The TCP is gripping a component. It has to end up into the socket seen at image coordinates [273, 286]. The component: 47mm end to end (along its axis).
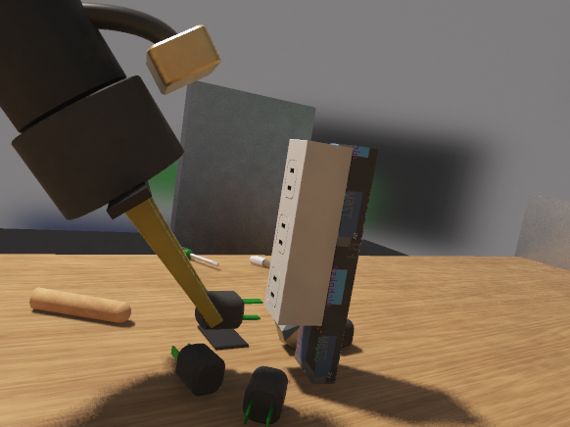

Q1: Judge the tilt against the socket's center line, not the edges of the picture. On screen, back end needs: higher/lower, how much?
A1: Higher, 2°
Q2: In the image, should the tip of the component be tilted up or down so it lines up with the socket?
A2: down
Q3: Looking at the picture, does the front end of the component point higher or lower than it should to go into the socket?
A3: higher
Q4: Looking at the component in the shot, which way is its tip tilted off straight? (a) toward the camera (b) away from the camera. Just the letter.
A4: b
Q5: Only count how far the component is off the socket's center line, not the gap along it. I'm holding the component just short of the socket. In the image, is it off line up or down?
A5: down
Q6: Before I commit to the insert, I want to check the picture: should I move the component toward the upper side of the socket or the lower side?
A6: Move it toward the upper side in the picture.
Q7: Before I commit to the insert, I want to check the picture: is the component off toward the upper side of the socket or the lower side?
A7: It's off toward the lower side in the picture.
